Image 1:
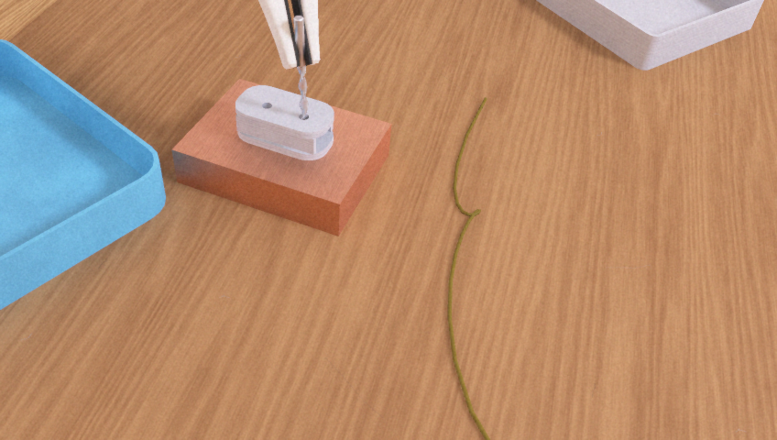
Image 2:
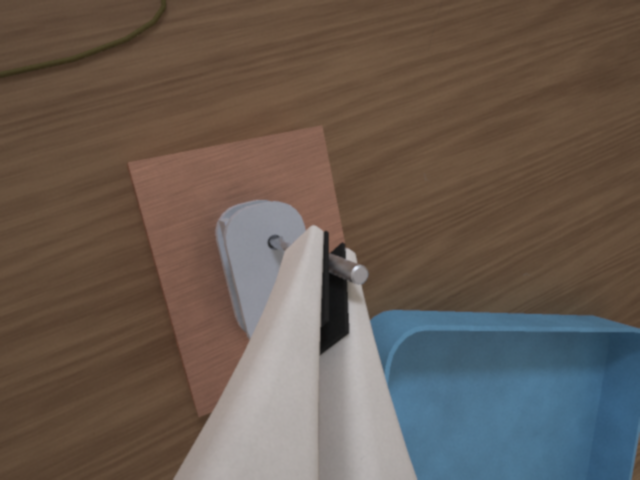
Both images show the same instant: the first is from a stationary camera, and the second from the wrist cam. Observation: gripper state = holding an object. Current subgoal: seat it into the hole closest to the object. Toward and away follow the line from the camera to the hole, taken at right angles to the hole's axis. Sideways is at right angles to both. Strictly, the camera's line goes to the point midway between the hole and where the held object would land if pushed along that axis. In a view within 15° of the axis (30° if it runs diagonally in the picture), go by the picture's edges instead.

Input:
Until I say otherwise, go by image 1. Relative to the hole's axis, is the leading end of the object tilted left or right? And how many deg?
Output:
Right, 2 degrees
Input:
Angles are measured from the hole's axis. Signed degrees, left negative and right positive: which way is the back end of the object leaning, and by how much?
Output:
-2°
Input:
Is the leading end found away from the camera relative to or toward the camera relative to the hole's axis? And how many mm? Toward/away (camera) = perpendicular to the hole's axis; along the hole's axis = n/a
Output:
Toward, 1 mm
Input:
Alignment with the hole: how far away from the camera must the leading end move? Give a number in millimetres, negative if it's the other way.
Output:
1
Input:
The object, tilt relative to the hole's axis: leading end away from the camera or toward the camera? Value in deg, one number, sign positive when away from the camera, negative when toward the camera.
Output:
1
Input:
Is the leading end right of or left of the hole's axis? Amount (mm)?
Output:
0 mm
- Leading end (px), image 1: [304, 117]
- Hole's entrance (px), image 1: [303, 116]
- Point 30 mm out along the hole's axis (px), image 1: [303, 70]
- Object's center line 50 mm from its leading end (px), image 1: [299, 37]
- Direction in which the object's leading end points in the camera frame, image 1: [-0.03, 0.70, 0.72]
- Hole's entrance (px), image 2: [274, 242]
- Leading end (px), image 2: [275, 240]
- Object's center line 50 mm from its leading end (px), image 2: [339, 266]
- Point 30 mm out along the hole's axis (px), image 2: [304, 253]
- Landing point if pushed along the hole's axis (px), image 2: [275, 240]
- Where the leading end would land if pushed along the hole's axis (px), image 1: [304, 117]
